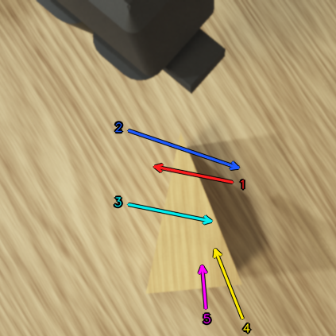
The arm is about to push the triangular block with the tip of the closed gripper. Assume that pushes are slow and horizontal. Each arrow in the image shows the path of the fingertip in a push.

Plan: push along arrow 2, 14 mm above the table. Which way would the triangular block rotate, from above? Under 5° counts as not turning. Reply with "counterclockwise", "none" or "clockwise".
clockwise
